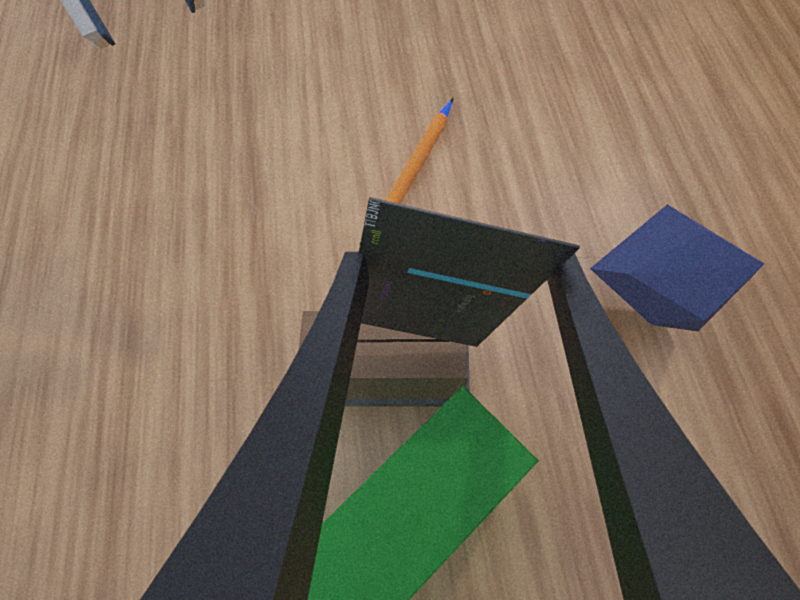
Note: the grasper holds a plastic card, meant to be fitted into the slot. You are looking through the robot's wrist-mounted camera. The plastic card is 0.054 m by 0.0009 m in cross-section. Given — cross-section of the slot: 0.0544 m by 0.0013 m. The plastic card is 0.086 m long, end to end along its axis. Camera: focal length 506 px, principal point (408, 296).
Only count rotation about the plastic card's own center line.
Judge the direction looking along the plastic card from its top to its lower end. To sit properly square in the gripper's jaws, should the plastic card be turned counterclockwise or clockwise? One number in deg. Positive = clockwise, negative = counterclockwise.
-7.3
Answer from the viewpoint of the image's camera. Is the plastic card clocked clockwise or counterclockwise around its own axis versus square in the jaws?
clockwise
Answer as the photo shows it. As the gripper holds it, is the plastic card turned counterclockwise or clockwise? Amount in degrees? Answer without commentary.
7.3° clockwise
